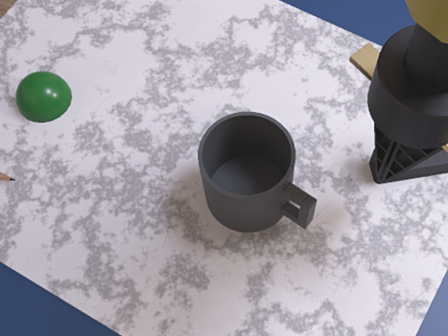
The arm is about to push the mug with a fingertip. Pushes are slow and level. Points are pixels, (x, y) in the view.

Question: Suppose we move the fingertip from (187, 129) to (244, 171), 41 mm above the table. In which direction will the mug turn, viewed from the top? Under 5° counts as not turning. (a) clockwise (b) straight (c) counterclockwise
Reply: b
